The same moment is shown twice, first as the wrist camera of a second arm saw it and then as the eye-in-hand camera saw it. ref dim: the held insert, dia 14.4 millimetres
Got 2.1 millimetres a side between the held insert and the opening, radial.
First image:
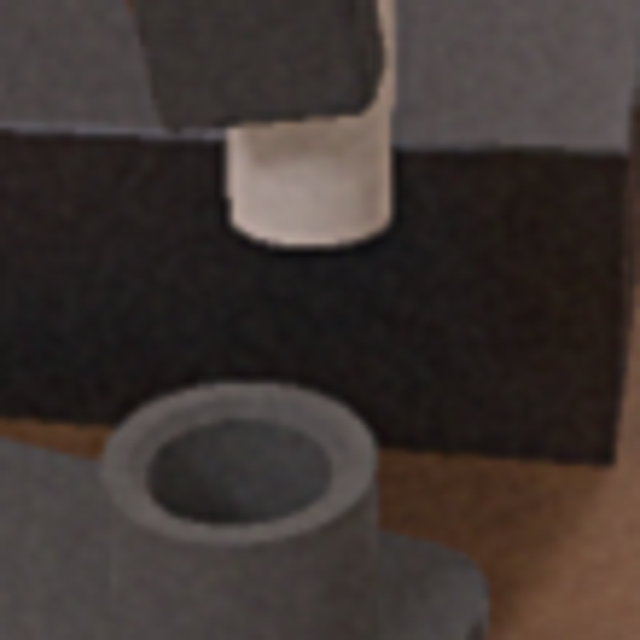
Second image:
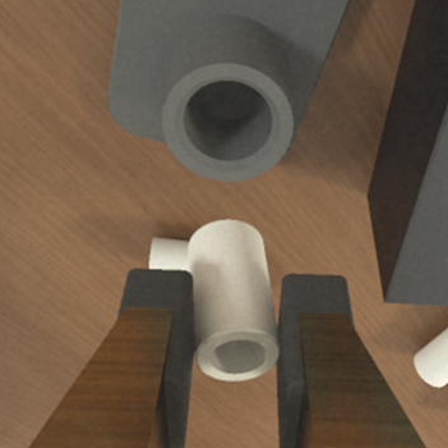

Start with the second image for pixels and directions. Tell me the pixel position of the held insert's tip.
[225, 248]
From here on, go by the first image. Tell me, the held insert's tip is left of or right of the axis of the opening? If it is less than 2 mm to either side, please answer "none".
Right
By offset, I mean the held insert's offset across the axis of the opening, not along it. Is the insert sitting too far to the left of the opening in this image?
No
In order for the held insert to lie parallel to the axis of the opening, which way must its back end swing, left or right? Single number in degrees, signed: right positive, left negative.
-3
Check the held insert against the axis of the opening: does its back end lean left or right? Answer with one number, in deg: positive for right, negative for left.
+3
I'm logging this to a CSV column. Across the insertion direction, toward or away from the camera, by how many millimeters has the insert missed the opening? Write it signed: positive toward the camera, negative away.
1.0
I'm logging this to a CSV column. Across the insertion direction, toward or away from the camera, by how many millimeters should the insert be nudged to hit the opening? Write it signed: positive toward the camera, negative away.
-1.0
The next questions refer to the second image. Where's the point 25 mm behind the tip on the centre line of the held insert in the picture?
[237, 353]
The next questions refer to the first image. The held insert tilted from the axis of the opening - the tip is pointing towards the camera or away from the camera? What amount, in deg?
Towards, 6 degrees
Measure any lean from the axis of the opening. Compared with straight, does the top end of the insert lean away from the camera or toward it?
away
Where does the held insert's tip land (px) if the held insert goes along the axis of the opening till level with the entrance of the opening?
[320, 461]
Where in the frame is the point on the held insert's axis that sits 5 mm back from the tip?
[310, 162]
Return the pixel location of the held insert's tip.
[309, 213]
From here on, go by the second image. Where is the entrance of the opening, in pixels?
[227, 127]
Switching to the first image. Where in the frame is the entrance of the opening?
[237, 459]
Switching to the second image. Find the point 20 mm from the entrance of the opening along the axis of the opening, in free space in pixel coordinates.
[224, 187]
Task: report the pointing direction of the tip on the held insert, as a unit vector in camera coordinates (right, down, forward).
[-0.10, -0.79, 0.60]
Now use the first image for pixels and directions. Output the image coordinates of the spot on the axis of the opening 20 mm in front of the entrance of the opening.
[226, 286]
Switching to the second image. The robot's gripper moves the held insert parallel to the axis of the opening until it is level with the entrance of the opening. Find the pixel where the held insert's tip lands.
[230, 160]
